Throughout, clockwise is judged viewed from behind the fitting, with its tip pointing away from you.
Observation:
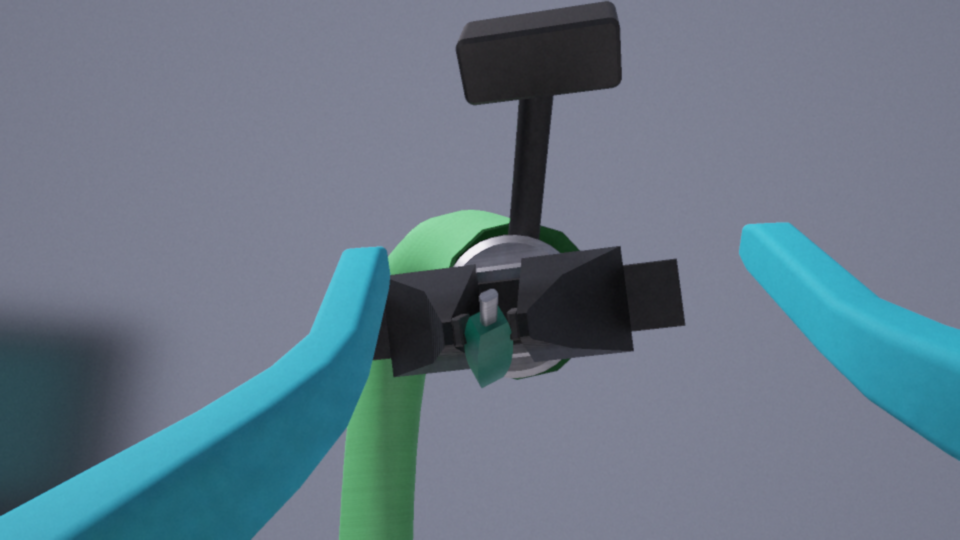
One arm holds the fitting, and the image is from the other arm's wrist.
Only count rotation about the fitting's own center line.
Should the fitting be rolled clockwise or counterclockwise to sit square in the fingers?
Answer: Counterclockwise
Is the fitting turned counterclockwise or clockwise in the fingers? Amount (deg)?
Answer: Clockwise, 24.6°
